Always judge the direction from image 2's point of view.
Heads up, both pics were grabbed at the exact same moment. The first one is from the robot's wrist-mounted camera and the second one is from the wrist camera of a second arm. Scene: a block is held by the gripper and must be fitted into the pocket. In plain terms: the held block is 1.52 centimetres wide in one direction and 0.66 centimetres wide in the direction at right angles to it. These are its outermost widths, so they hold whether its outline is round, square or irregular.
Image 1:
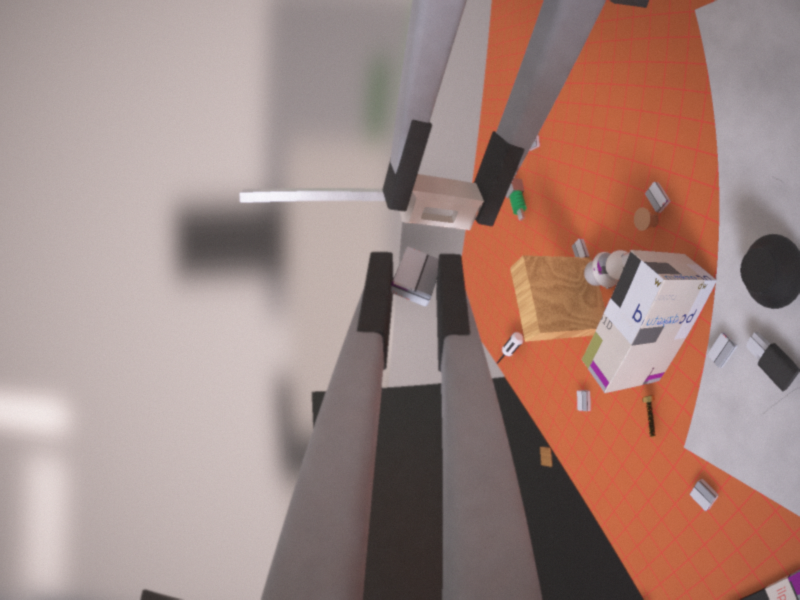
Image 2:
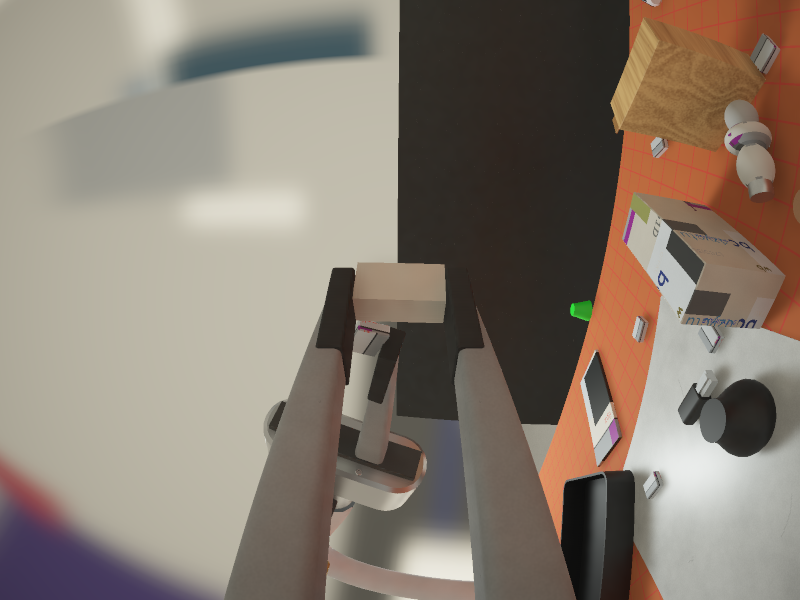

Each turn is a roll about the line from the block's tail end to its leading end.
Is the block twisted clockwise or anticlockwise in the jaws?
anticlockwise
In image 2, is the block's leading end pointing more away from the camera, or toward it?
toward
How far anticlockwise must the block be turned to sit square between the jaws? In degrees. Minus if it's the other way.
-15
